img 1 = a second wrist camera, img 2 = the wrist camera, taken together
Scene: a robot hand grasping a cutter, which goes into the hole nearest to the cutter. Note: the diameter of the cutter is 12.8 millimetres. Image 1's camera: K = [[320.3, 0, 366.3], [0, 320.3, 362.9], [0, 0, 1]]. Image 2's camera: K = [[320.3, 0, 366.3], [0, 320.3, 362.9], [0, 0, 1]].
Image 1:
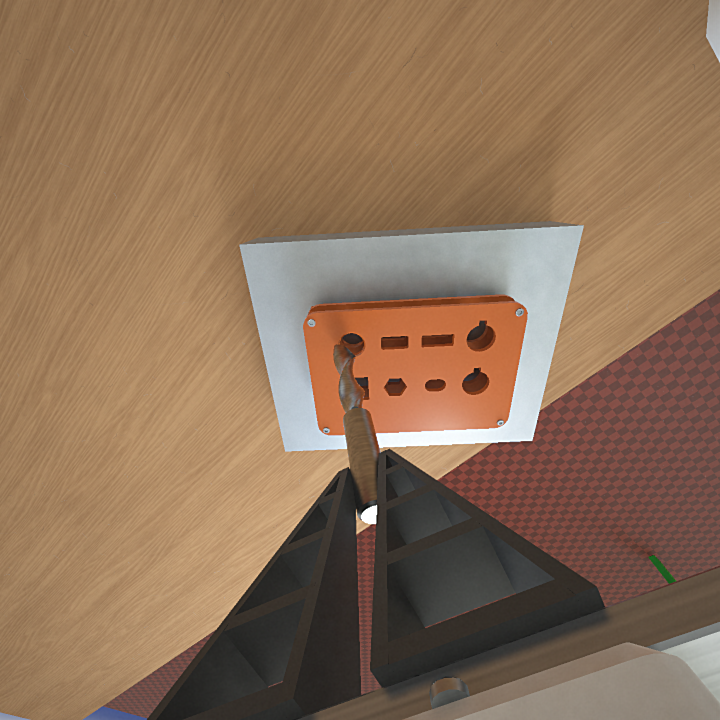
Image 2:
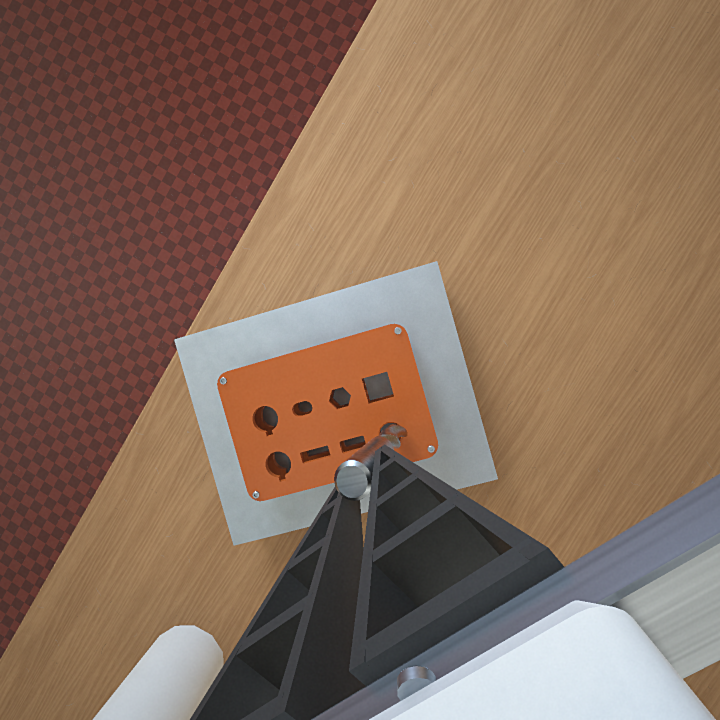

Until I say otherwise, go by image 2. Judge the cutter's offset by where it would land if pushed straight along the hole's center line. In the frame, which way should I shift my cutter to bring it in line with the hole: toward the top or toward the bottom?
bottom

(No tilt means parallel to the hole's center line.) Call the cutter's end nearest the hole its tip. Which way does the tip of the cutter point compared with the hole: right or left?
Right

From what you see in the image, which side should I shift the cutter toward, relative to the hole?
The left

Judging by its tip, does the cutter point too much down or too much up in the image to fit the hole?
down

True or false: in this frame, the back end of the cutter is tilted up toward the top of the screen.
True
